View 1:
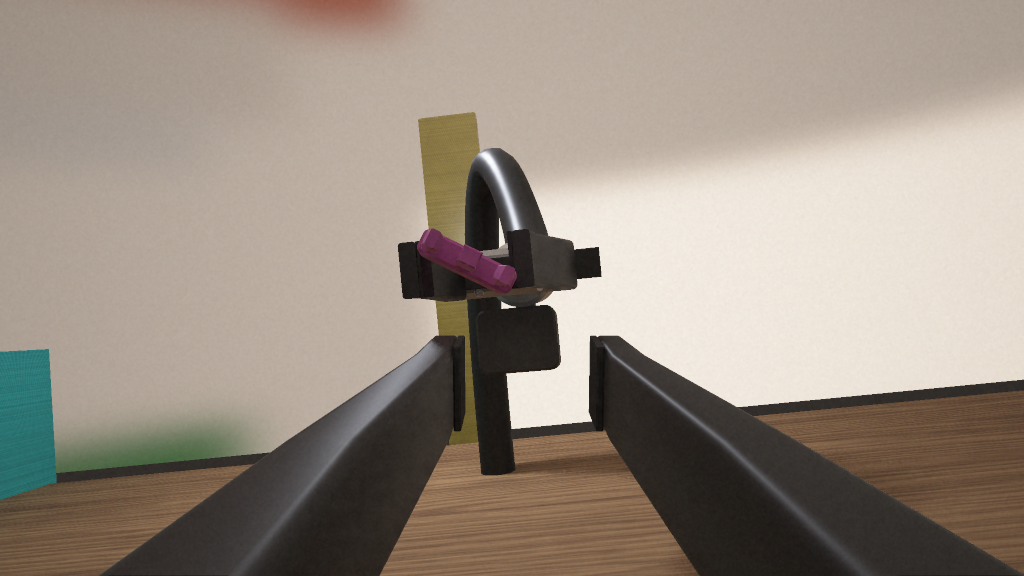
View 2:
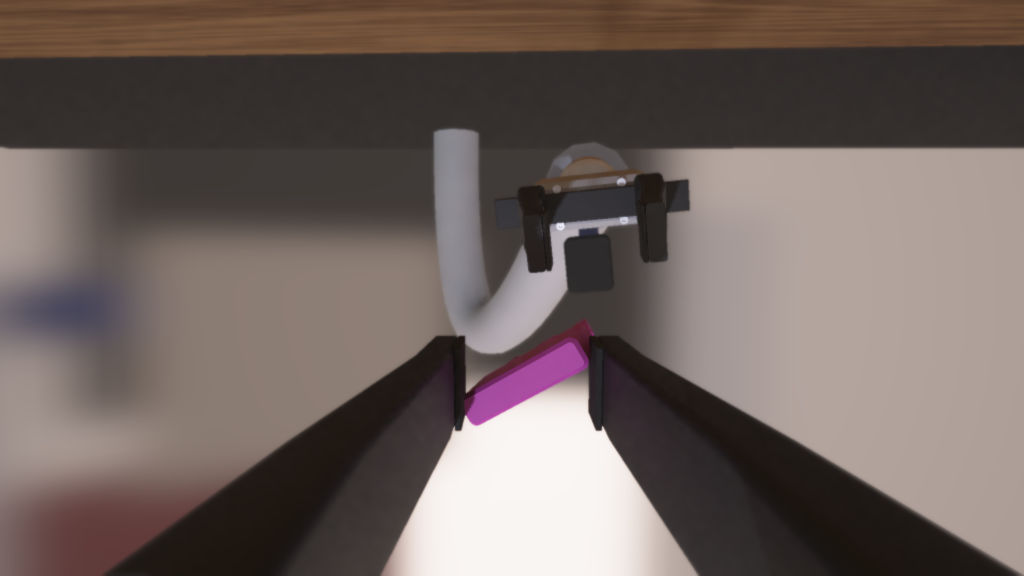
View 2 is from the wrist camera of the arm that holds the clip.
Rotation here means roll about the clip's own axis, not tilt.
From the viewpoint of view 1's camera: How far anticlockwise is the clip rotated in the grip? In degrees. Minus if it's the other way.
-31.5
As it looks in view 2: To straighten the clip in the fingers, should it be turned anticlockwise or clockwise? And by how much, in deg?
Clockwise, 31.5 deg
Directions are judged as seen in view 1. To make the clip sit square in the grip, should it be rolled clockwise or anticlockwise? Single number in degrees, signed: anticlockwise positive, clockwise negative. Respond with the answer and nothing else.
31.5
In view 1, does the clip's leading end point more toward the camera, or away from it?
Toward
